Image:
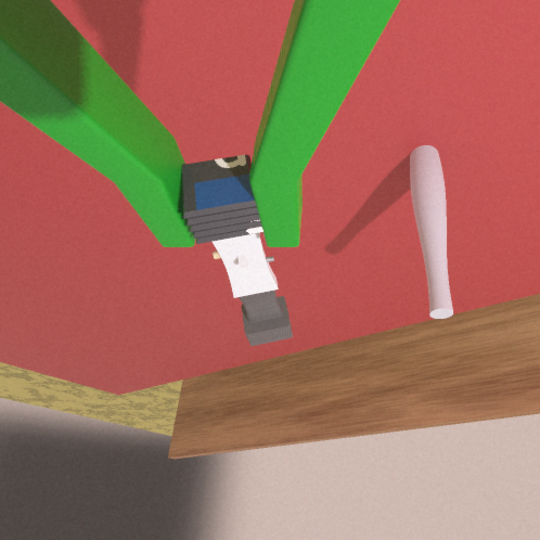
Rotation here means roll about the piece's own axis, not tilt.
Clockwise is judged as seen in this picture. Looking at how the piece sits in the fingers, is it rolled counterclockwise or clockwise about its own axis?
Counterclockwise
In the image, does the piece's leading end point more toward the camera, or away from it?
Away
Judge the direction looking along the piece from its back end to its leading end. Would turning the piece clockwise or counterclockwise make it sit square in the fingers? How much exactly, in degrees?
Clockwise, 13°
